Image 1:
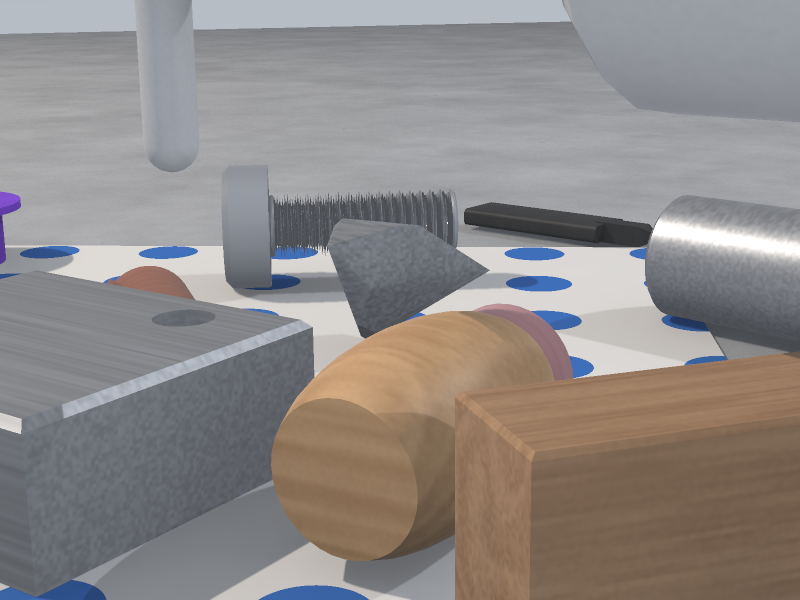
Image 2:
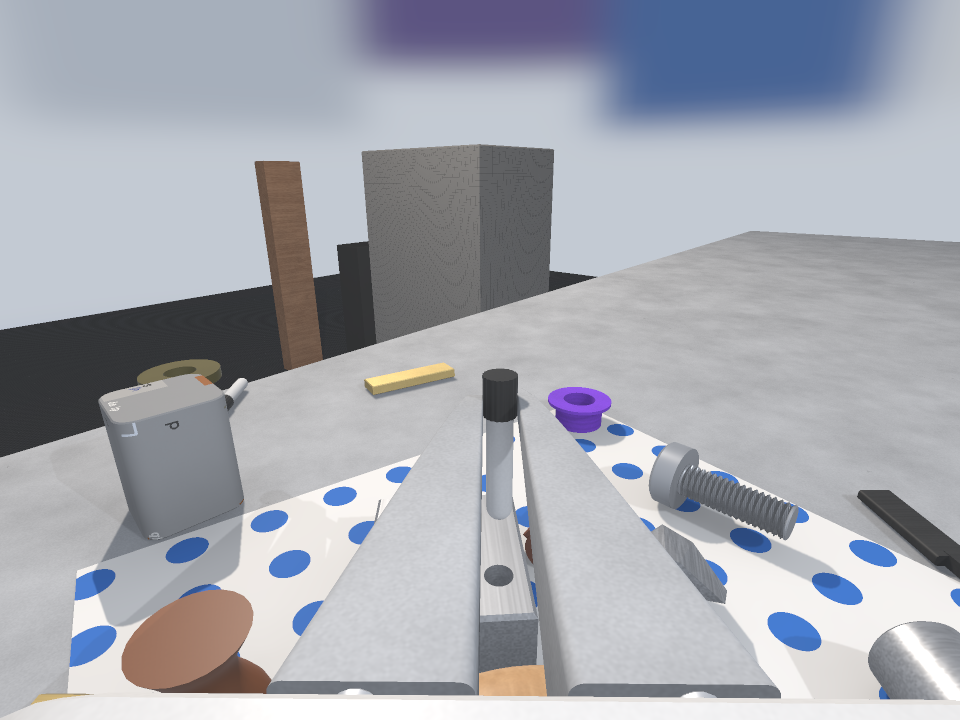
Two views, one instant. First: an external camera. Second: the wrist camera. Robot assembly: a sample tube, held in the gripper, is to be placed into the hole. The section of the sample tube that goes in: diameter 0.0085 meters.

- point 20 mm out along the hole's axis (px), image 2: (499, 526)
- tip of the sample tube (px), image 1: (173, 171)
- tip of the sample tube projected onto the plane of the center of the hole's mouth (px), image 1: (181, 317)
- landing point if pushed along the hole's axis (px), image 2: (498, 574)
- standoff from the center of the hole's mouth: 23 mm
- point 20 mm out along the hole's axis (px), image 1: (176, 193)
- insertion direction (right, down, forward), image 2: [0.01, 0.94, 0.33]
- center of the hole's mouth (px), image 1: (183, 317)
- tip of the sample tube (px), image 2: (499, 516)
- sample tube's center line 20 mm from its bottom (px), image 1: (165, 39)
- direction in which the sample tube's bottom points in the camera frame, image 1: [0.01, 0.97, 0.25]
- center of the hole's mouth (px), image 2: (498, 575)
